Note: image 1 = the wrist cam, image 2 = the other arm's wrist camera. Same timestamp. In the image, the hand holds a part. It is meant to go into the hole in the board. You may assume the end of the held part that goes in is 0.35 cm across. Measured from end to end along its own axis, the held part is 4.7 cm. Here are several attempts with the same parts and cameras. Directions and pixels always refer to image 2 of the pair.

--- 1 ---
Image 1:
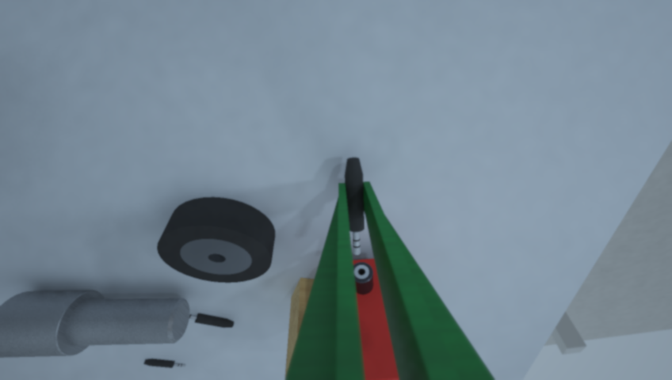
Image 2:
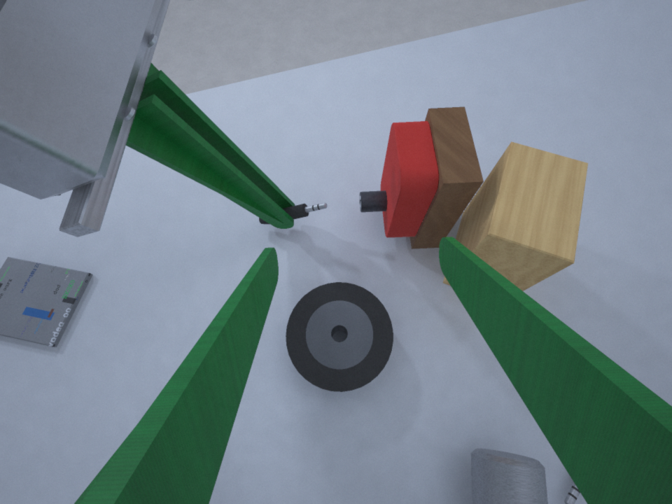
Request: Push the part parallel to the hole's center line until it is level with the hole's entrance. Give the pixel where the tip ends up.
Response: (360, 203)

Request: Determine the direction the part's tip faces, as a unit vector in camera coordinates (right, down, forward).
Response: [0.90, -0.15, -0.40]

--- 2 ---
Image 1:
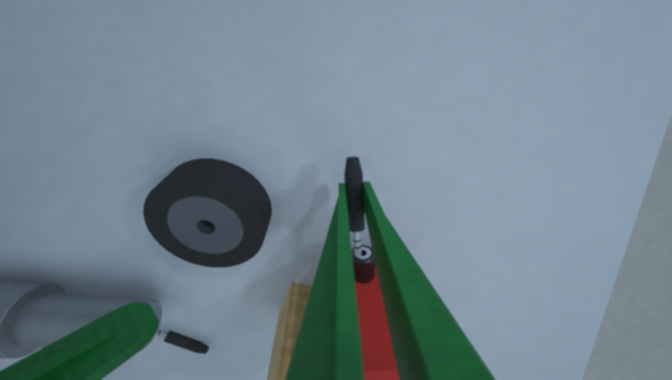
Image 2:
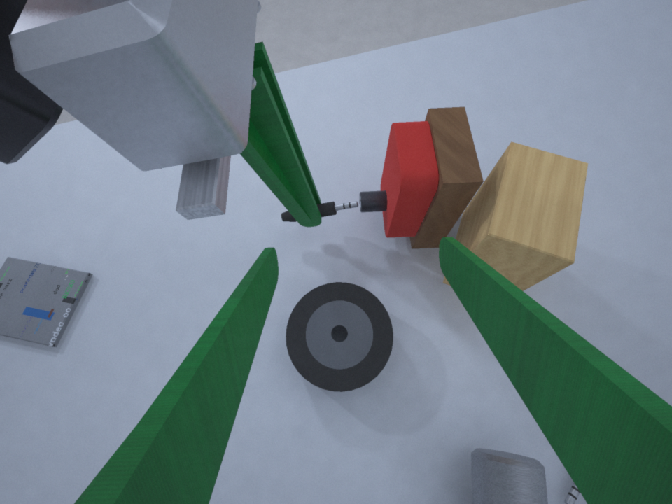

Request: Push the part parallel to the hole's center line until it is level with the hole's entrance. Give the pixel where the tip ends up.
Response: (360, 203)

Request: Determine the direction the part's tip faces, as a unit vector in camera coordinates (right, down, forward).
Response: [0.97, -0.14, -0.21]

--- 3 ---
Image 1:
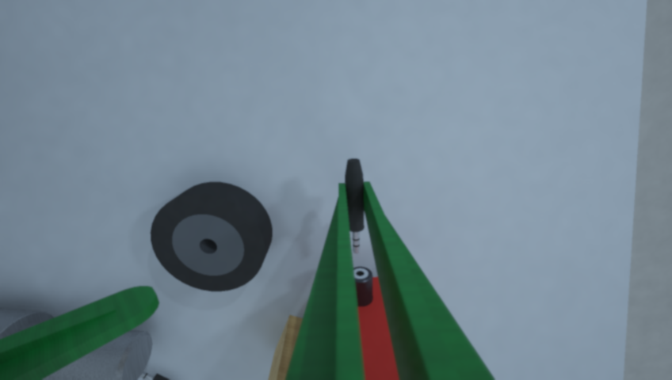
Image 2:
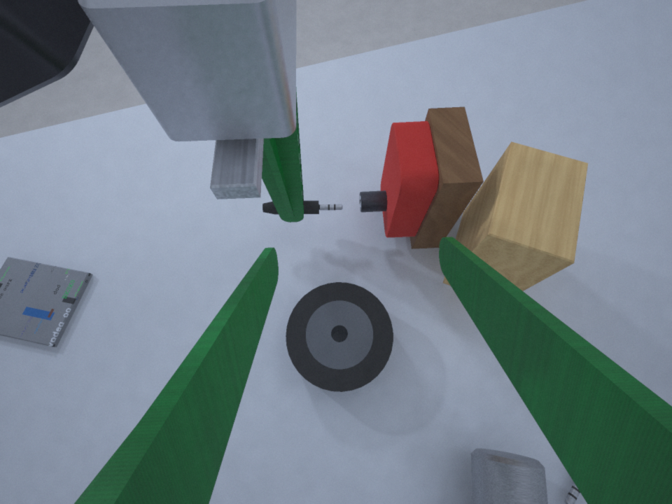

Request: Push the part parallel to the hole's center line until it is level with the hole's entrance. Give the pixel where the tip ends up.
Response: (360, 206)

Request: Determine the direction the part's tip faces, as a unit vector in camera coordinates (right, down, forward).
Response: [1.00, -0.02, 0.06]

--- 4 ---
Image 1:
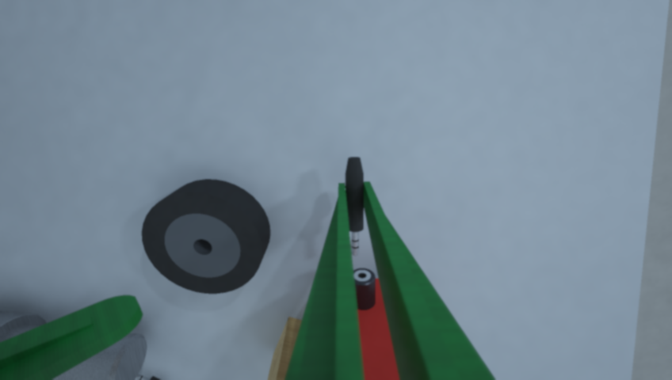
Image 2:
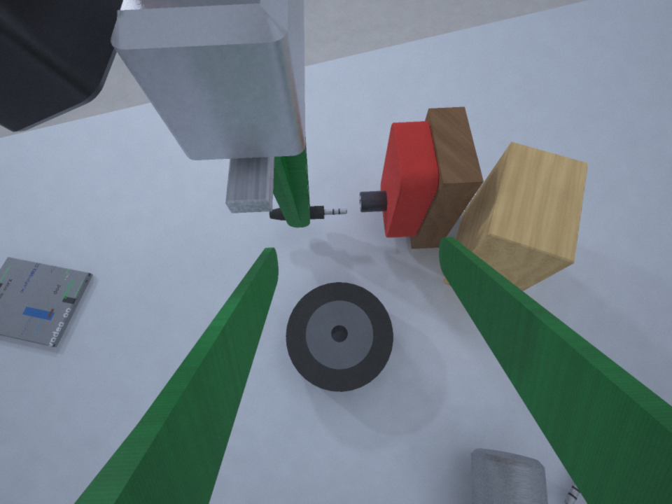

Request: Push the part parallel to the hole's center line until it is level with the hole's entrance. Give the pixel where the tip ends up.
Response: (360, 210)

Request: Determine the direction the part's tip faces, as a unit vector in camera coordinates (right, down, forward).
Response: [1.00, -0.04, -0.04]

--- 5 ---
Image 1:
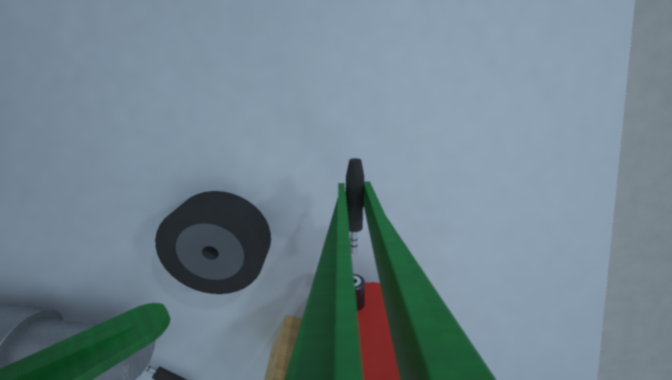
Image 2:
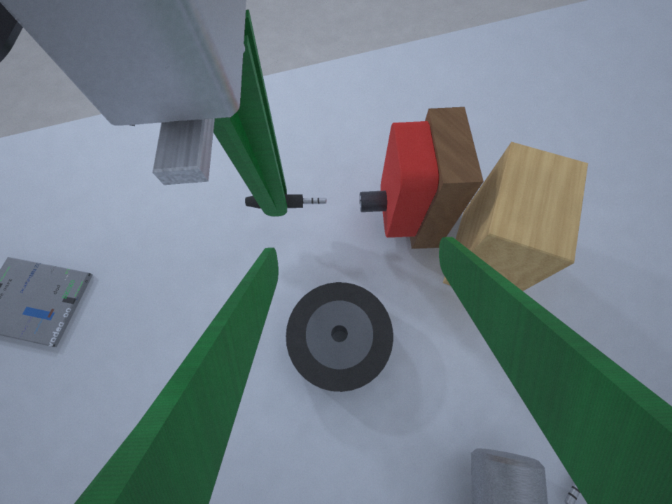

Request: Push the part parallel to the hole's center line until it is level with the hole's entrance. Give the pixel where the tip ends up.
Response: (360, 199)

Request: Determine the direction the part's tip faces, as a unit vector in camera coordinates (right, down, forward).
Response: [1.00, -0.01, 0.01]

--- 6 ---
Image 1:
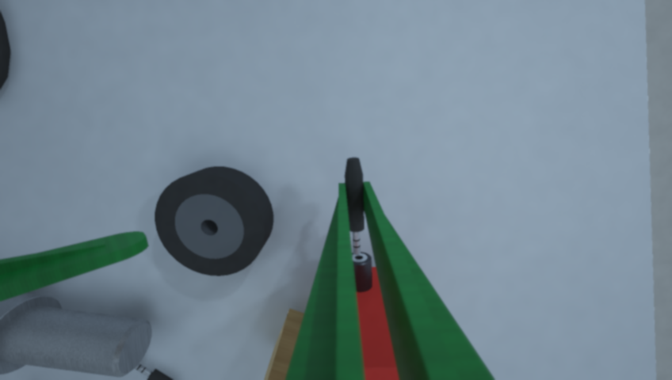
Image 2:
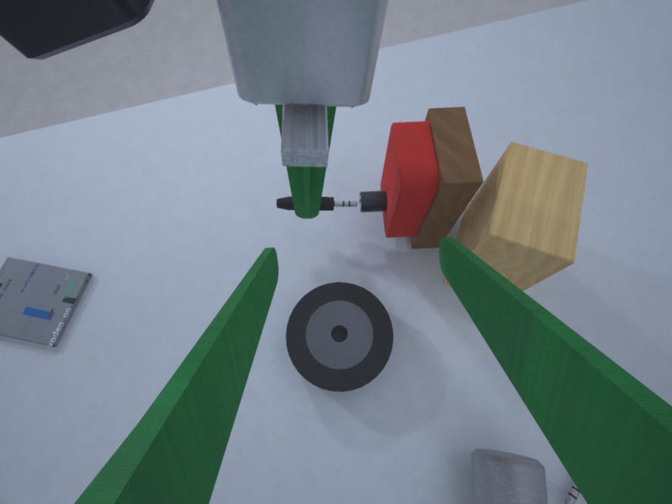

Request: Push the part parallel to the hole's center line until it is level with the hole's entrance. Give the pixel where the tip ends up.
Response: (360, 203)

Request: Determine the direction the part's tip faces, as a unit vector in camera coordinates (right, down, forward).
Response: [1.00, 0.00, 0.08]
